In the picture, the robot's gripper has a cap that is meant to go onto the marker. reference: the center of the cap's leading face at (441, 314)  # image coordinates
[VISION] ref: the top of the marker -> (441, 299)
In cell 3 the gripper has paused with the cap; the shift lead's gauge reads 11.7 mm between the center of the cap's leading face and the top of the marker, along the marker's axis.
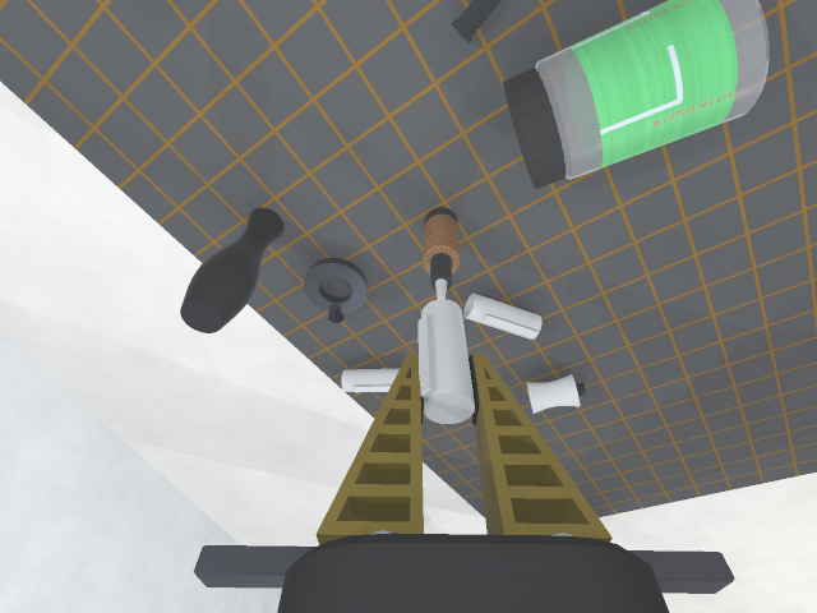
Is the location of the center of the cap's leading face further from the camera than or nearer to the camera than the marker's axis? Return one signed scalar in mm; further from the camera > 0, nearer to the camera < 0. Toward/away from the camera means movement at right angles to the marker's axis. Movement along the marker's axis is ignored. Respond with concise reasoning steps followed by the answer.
Leading end at (441, 314), marker at (441, 299)
Gap along the axis ≈ 11.7 mm
Pushed straight on, it lands at (441, 296)
Its miss has a component of 3.2 px nearer to the camera
Scale that way ≈ 1.94 px/mm
Offset = 3.2 / 1.94 = 1.6 mm
So: -1.6
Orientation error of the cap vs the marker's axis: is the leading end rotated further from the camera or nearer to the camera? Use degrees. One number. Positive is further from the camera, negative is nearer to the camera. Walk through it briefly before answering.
If it were straight, the cap would be seen about 40° from end-on
It's seen about 41° from end-on
Its tail end leans 41 - 40 = 1° further from the camera, so its leading end points nearer to the camera
So: -1
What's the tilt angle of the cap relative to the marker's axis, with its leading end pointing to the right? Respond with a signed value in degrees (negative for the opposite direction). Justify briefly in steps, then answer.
Leading end at (441, 314)
30 mm back along its center line: (446, 373)
If it were straight, that would be at (441, 372)
The difference has a component of 4.5 px to the right
At about 3.03 px/mm, that's 4.5 / 3.03 = 1.5 mm
Its tail end leans asin(1.5 / 30) = 3° that way, so its leading end points to the left
So: -3
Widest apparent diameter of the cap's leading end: 41 px
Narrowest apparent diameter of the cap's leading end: 31 px
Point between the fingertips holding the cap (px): (445, 363)
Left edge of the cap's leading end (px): (421, 315)
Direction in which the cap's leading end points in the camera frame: [0.01, -0.64, 0.77]
